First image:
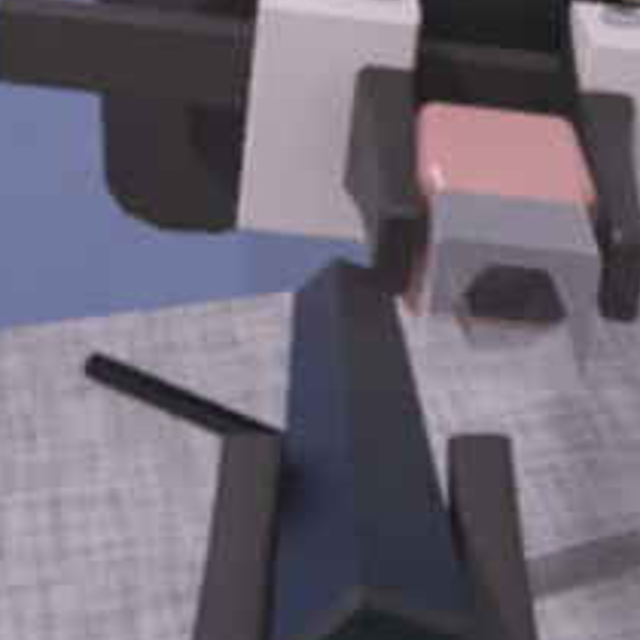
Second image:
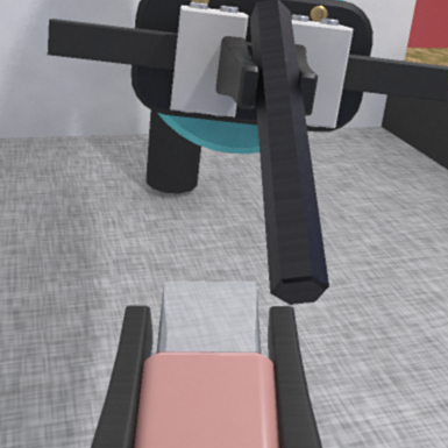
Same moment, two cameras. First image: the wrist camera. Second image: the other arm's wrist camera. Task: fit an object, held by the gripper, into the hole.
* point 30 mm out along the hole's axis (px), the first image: (542, 498)
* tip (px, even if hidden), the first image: (347, 310)
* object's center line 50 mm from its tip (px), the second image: (277, 80)
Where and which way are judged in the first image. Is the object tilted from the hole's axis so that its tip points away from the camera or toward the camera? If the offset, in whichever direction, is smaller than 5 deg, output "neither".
away
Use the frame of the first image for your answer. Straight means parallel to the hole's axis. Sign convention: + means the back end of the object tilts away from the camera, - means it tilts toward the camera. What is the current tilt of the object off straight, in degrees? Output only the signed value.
-12.2
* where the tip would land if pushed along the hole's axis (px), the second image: (301, 309)
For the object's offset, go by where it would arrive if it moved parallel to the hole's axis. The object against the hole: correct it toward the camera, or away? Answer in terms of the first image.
away
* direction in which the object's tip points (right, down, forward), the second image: [0.01, 0.77, -0.64]
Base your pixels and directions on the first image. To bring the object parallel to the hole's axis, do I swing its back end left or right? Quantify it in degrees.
left, 3.2 deg
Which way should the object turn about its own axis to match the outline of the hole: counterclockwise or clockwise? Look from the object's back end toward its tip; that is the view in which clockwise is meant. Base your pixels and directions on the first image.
counterclockwise
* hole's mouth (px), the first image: (510, 314)
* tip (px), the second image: (299, 293)
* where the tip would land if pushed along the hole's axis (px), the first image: (347, 294)
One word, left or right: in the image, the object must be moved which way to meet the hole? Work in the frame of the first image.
right
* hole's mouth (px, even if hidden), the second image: (210, 309)
